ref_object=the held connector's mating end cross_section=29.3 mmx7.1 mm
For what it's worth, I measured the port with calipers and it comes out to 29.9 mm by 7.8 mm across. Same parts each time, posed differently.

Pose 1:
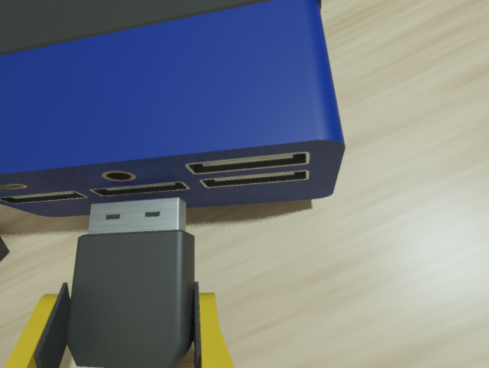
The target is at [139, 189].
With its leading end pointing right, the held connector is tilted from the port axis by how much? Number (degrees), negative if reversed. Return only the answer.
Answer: 0
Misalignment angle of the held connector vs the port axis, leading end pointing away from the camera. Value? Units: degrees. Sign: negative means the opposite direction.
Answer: 0
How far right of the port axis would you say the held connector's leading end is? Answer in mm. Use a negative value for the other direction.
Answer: 0
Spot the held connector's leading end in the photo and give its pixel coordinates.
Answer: [138, 202]
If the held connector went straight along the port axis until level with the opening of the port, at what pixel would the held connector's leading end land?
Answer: [139, 189]
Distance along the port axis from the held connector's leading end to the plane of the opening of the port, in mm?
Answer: 4 mm

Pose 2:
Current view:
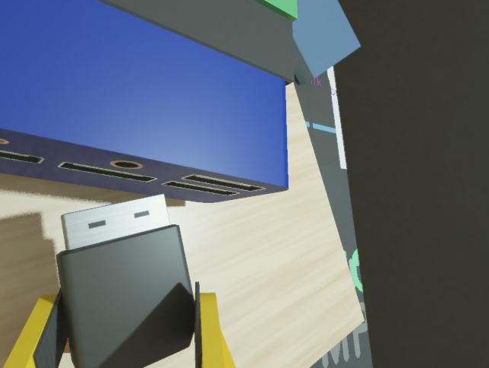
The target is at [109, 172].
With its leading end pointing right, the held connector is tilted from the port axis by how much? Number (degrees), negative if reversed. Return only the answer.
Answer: -17
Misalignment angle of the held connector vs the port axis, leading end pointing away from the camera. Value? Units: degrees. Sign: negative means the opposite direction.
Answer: -5
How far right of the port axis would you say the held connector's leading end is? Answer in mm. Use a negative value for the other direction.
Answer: 3
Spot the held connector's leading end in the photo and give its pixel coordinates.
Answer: [114, 203]
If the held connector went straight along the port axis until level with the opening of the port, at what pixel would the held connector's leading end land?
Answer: [118, 167]
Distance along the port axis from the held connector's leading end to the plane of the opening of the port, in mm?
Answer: 11 mm

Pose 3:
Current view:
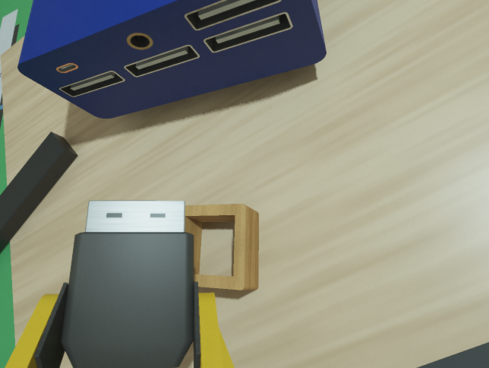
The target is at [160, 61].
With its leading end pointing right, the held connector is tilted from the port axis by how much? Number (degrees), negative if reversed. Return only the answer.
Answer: 0
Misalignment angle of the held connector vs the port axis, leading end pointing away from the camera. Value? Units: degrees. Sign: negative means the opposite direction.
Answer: 0
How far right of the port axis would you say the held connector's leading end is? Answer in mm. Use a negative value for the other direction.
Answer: -5
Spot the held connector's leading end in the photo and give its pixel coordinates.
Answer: [138, 202]
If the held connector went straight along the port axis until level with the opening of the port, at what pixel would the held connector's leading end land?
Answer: [148, 49]
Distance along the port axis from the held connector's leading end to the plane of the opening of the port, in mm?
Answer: 59 mm

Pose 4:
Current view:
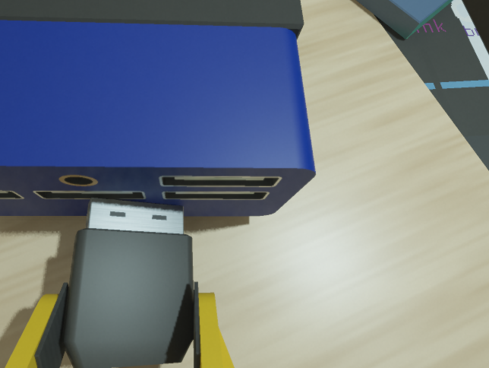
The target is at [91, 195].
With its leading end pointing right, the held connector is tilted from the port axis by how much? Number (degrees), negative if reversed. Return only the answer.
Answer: -1
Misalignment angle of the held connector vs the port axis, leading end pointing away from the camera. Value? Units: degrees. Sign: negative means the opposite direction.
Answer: 5
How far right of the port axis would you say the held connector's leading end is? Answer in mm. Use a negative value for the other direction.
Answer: 14
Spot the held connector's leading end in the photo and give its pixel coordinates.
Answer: [136, 204]
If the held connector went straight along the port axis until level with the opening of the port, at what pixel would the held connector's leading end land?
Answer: [137, 203]
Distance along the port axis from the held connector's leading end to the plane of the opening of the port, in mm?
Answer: 1 mm

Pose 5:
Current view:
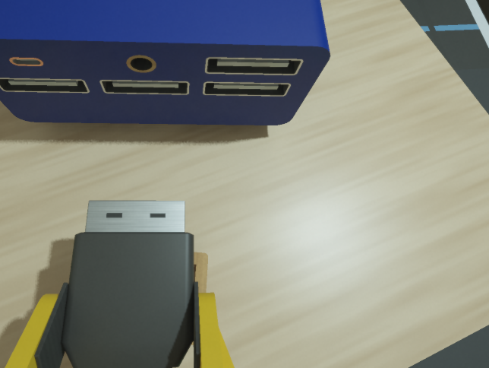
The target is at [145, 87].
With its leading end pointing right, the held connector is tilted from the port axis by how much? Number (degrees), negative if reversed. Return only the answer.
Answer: 0
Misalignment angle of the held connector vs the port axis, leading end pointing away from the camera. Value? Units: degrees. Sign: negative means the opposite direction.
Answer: 0
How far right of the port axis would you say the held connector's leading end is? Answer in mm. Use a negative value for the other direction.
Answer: 0
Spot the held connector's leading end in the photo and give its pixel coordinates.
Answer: [138, 202]
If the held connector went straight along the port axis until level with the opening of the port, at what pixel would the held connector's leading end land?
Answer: [145, 87]
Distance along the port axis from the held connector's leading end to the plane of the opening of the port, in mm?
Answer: 42 mm

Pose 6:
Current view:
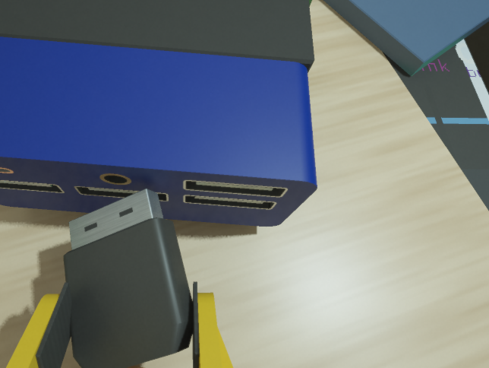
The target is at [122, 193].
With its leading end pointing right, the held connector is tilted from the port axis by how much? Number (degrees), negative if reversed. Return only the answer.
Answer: -19
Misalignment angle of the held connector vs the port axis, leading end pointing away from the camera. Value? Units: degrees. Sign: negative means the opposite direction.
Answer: 5
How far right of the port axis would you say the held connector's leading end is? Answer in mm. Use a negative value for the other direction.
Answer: -2
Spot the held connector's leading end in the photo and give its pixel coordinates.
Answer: [112, 207]
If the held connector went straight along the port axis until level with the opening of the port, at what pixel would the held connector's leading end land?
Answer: [116, 187]
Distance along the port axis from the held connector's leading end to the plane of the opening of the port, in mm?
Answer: 7 mm

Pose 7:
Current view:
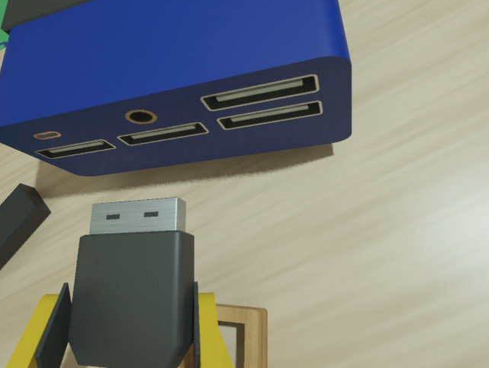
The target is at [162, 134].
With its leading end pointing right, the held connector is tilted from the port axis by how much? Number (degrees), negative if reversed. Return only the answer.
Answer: 0
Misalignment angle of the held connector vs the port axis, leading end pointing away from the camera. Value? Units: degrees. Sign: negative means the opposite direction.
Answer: -1
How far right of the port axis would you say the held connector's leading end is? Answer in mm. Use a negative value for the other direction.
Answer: -6
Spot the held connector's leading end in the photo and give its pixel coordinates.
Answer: [138, 202]
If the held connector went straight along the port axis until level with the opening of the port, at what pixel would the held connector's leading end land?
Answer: [142, 133]
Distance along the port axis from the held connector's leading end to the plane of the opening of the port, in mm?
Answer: 23 mm

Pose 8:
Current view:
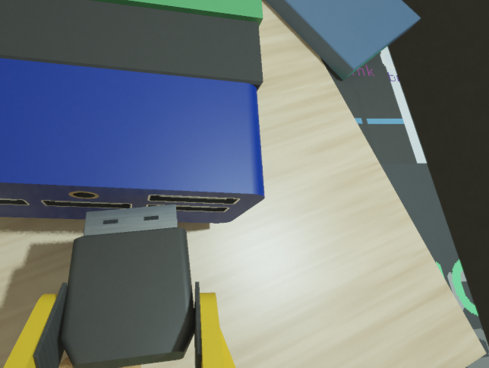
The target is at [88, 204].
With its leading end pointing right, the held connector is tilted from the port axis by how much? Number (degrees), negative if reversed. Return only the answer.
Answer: -2
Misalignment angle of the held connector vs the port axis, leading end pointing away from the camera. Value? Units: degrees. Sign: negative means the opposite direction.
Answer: 21
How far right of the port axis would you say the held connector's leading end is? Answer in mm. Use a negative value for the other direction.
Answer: 15
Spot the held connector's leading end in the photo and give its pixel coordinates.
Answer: [132, 213]
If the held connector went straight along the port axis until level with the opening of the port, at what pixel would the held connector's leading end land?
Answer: [133, 199]
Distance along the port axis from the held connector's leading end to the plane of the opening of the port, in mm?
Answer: 5 mm
